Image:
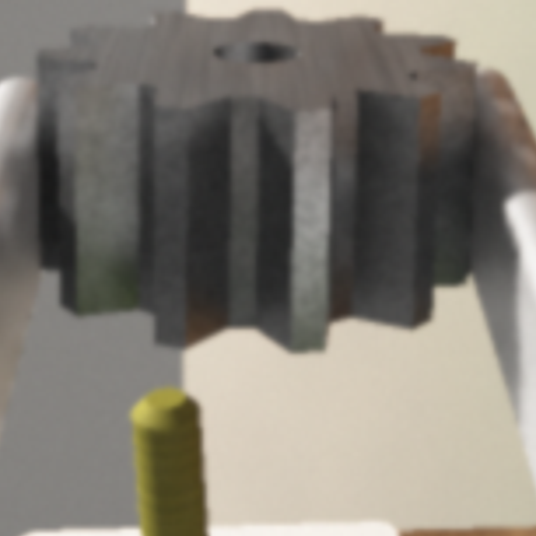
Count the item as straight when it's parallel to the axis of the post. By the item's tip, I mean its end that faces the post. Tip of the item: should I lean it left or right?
Right.
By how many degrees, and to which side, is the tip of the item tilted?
4° to the left
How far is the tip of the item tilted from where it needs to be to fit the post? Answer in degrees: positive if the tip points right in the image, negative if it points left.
-4°
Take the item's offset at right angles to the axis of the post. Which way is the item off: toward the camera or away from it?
Toward the camera, 4.2 mm.
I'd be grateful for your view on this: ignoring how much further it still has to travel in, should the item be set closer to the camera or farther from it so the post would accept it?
farther
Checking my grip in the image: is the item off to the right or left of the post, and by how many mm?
Right, 11.0 mm
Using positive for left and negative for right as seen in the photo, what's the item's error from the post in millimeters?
-11.0 mm
